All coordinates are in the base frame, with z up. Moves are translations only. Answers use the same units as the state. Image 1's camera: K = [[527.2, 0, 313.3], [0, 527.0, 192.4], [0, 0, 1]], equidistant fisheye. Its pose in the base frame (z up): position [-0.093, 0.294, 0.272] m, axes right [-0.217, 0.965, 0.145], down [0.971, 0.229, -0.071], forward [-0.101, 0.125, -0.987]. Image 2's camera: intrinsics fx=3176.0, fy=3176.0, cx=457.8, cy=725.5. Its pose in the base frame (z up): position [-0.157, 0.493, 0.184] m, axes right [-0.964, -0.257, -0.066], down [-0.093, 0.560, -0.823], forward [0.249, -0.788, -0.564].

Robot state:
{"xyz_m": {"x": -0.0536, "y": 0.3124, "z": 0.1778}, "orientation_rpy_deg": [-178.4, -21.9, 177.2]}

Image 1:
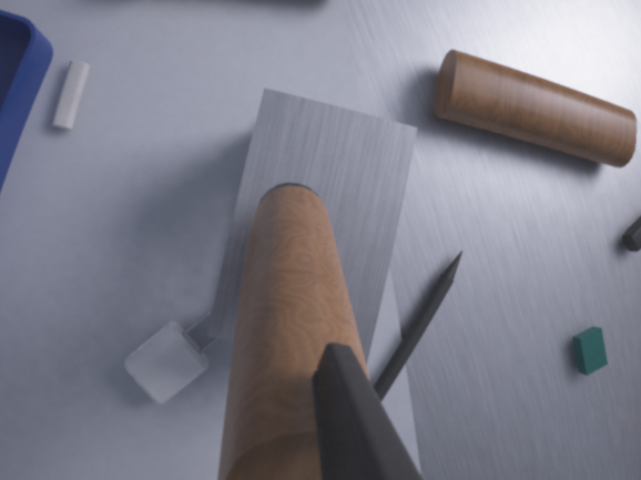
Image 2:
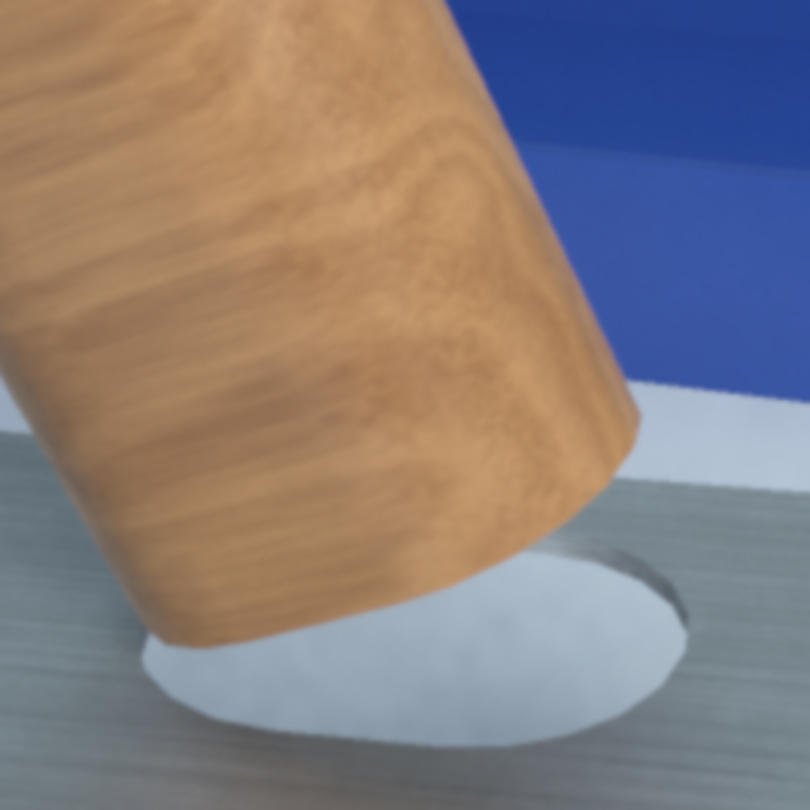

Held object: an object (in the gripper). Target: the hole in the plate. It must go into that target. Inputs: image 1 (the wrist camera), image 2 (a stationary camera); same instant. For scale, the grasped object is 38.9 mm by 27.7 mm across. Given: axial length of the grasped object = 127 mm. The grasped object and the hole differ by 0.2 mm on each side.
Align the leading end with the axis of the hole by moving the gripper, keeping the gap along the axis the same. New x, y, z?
{"x": -0.0549, "y": 0.3132, "z": 0.1778}
